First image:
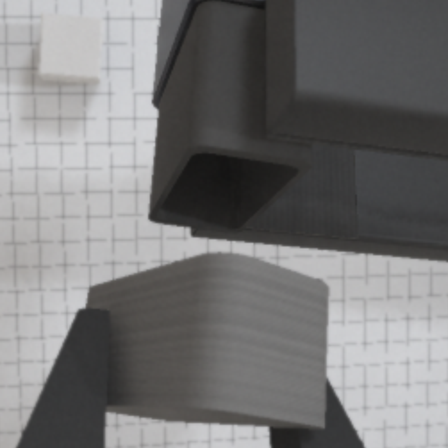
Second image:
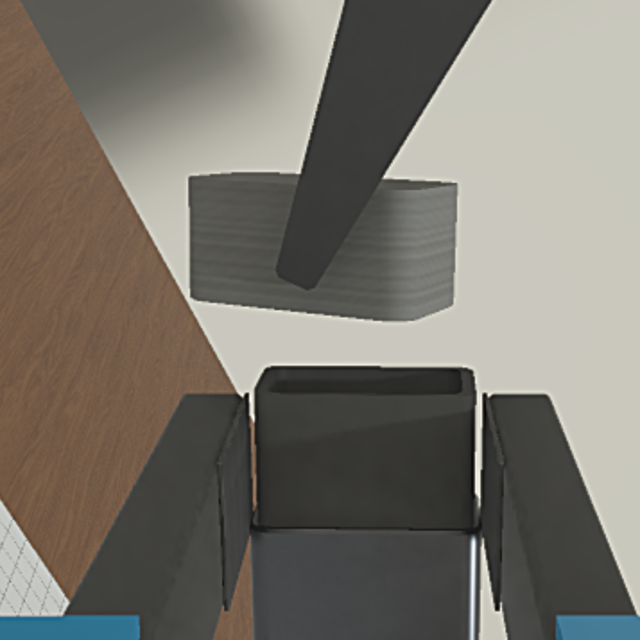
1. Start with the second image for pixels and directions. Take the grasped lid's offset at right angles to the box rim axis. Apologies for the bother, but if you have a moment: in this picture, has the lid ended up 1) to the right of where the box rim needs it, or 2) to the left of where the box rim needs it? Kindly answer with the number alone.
2

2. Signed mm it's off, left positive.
7.5 mm

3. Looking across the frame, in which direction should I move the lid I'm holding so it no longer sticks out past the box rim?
To the right.

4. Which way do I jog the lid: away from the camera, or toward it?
toward

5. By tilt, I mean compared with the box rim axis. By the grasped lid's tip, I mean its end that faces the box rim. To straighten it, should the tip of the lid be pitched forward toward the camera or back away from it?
The tip should be pitched back away from the camera.
